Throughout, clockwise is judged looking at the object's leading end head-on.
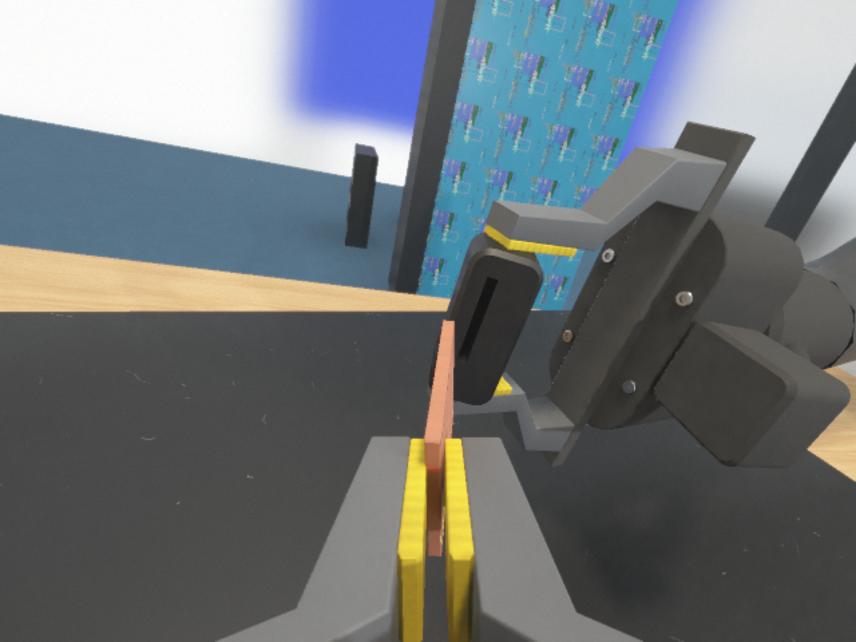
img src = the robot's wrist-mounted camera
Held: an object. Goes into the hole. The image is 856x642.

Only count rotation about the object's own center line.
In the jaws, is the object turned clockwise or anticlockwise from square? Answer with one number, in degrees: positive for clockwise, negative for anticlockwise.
1
